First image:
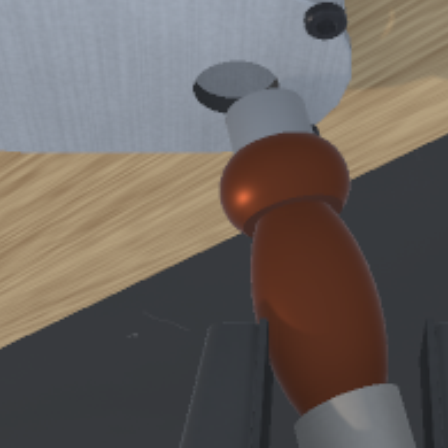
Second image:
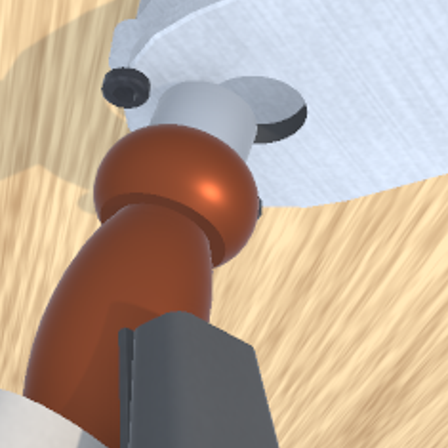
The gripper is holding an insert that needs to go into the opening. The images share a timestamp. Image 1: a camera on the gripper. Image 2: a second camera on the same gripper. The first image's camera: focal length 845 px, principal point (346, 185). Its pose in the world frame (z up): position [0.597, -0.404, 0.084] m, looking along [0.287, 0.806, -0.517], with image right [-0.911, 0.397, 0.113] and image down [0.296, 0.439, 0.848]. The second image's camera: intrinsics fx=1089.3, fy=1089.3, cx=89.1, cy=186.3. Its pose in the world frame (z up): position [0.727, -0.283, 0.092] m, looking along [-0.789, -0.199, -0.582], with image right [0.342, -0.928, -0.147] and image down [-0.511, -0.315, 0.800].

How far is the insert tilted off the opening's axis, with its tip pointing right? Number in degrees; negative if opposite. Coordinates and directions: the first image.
-9
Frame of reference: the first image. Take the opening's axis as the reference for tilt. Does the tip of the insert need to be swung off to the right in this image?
Yes.
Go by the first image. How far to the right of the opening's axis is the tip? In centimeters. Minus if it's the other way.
0.4
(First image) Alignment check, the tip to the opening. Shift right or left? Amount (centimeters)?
left, 0.4 cm
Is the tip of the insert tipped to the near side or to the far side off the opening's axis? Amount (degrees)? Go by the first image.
near side, 7 degrees
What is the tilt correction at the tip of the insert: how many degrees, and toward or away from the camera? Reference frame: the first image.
7° away from the camera
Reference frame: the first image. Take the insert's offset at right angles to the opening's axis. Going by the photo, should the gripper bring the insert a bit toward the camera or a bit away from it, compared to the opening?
A bit toward the camera, 3 mm.
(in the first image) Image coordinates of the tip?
(264, 109)
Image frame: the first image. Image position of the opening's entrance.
(236, 88)
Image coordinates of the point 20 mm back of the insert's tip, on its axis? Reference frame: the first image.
(299, 238)
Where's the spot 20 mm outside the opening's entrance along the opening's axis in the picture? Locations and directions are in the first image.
(243, 214)
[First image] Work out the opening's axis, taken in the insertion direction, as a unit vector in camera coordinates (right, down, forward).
[-0.11, -0.85, 0.52]
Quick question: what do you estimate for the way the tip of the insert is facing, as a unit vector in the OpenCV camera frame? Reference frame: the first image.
[-0.27, -0.88, 0.38]
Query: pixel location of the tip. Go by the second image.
(208, 114)
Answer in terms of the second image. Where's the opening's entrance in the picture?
(254, 111)
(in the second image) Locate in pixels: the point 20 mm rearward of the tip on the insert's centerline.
(152, 257)
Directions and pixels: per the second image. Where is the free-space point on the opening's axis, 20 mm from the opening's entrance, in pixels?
(242, 260)
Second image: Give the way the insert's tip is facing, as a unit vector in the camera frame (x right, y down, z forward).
[0.35, -0.77, 0.54]
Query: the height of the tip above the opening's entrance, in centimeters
0.1 cm
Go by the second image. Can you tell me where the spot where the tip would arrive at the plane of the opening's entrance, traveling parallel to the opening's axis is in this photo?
(209, 106)
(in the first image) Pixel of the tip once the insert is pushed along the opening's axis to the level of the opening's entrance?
(263, 102)
